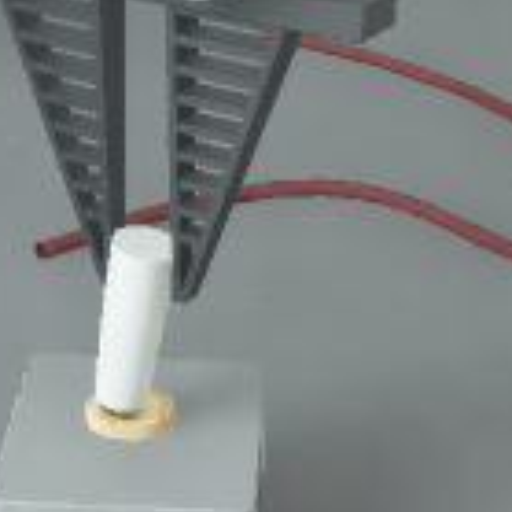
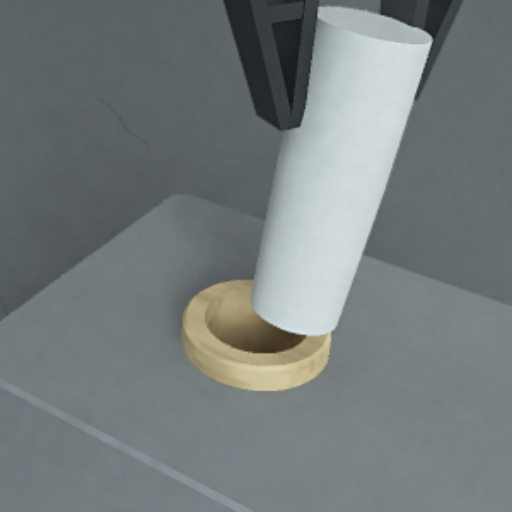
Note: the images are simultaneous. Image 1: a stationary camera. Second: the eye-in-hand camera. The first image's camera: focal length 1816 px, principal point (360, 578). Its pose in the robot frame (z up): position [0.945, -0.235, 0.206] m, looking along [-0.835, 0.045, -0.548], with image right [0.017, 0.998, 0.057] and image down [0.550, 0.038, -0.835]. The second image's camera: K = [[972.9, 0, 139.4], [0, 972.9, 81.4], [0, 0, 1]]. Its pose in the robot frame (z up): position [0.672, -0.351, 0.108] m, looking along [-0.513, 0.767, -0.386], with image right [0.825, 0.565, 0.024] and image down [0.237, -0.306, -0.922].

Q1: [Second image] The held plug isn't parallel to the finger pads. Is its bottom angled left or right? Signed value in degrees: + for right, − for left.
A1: -11

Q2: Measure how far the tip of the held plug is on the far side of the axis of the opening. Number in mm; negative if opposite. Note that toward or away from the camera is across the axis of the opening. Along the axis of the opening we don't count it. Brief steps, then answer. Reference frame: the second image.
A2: The second image: bottom at (293, 309), opening at (256, 320)
The first image: bottom at (121, 396), opening at (130, 404)
Let g be the gap along the axis, d the offset away from the second image's camera, and s the offset to the right in the second image
s ≈ 4.0 mm
In the second image it looks 1.6 mm out along the axis: 0.81 g + 0.59 d - 0.01 s = 1.6
In the first image it looks -1.7 mm across the axis (right is positive): 0.95 d + 0.32 s = -1.7
Solving: g = 4.3 mm, d = -3.1 mm
Answer: -3.1

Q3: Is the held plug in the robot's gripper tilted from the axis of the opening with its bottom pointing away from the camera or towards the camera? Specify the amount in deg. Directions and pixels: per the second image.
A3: Towards, 6 deg

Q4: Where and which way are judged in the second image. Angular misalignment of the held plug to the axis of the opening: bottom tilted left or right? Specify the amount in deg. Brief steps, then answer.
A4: Bottom at (293, 309)
30 mm back along its center line: (363, 54)
If it were straight, that would be at (319, 57)
The difference has a component of 45.1 px right
At about 10.17 px/mm, that's 45.1 / 10.17 = 4.4 mm
Its top leans asin(4.4 / 30) = 8° that way, so its bottom points left
Answer: Left, 8 deg
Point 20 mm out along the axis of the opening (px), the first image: (128, 310)
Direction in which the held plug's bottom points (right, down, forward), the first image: [-0.22, 0.76, 0.61]
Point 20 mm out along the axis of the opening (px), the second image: (269, 167)
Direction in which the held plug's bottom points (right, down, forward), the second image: [-0.19, 0.93, 0.30]
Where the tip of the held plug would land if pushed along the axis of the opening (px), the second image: (290, 341)
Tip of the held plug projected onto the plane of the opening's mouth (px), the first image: (121, 416)
